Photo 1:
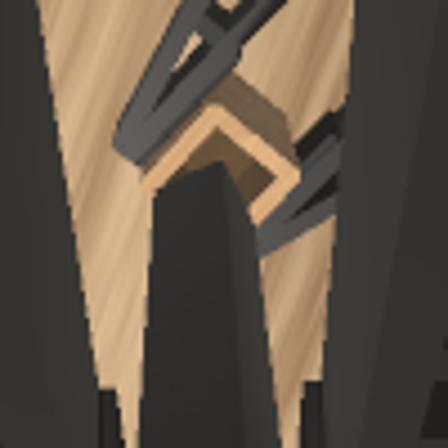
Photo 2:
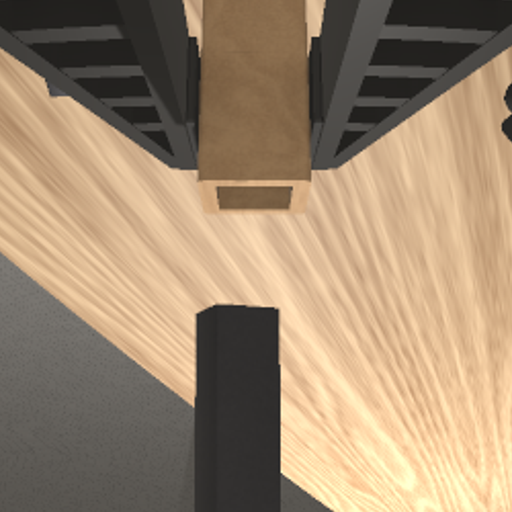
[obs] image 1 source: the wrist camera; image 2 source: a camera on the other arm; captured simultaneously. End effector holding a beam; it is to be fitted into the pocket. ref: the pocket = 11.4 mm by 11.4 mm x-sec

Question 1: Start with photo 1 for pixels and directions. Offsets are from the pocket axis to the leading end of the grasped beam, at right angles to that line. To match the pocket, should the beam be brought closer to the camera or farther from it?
Farther
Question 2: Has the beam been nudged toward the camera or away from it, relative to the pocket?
Toward it
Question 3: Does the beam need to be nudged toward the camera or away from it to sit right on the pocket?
Away from it
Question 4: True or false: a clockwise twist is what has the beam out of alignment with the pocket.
True
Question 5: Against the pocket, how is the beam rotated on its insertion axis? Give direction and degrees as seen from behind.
Clockwise 23°
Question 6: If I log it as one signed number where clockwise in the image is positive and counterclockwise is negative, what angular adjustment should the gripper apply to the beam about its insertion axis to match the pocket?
-23°
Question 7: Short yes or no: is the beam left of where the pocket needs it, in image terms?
Yes
